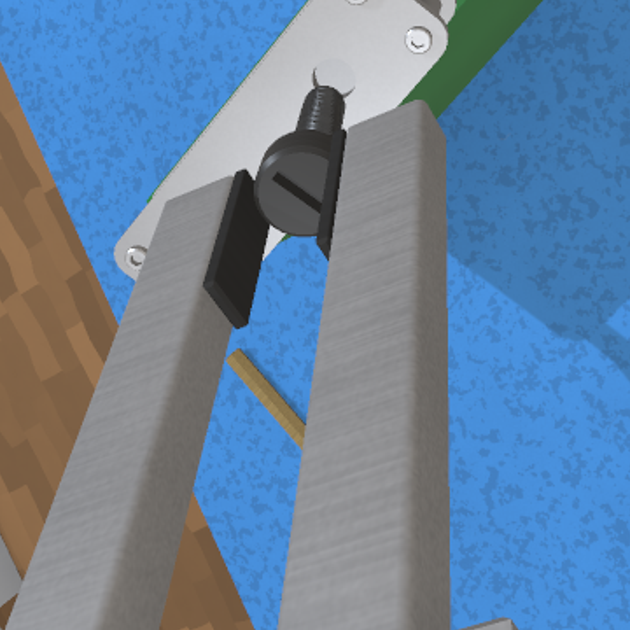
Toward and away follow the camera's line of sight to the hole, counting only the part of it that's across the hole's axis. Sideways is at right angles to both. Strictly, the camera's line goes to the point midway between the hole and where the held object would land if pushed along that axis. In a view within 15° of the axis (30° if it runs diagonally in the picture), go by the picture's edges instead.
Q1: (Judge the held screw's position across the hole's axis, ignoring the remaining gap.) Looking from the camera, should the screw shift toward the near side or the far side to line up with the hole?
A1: Near side
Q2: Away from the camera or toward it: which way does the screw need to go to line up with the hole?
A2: toward
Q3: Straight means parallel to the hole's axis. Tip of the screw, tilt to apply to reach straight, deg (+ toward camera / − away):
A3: 5°
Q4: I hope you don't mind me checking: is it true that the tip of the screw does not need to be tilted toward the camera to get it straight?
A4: No
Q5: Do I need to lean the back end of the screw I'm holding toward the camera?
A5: No.
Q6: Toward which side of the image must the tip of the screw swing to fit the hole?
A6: Right
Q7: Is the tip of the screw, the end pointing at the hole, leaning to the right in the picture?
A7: No
